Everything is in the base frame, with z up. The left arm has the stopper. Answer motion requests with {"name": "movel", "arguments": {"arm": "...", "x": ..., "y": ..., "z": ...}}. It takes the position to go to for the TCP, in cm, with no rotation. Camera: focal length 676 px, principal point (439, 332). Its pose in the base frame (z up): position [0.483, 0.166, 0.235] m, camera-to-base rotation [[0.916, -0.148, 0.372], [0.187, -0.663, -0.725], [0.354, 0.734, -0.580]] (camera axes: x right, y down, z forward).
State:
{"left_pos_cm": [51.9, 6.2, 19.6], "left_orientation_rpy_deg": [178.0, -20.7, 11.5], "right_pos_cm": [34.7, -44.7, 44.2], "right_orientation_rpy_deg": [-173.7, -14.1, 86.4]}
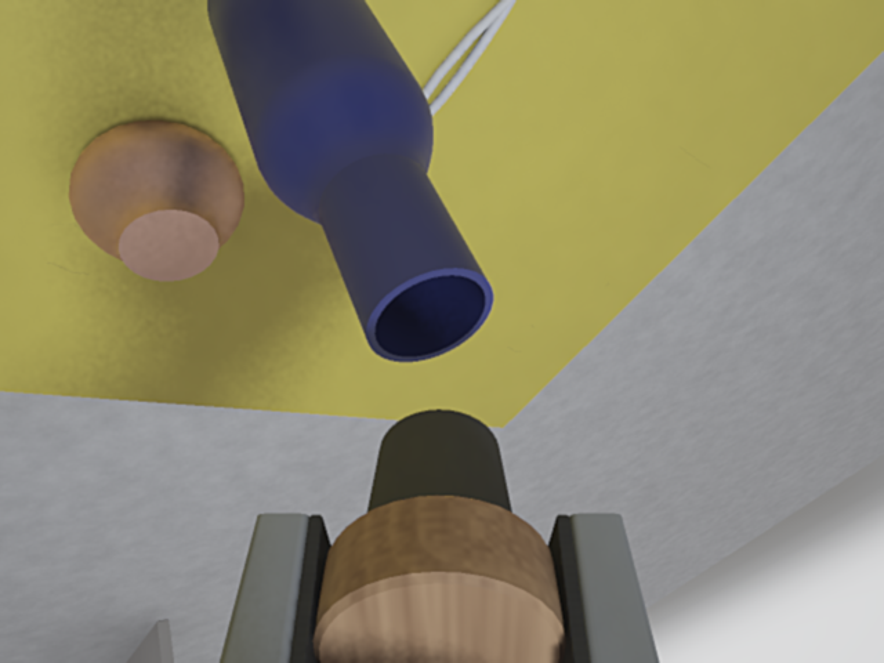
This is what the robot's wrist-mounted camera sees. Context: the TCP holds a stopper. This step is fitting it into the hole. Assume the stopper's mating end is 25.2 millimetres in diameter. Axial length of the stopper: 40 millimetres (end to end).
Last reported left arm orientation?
[178.0, -20.7, 11.5]
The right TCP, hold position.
{"name": "movel", "arguments": {"arm": "right", "x": 34.7, "y": -44.7, "z": 44.2}}
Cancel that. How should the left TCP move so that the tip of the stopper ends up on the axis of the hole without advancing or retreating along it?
{"name": "movel", "arguments": {"arm": "left", "x": 52.9, "y": 6.5, "z": 19.6}}
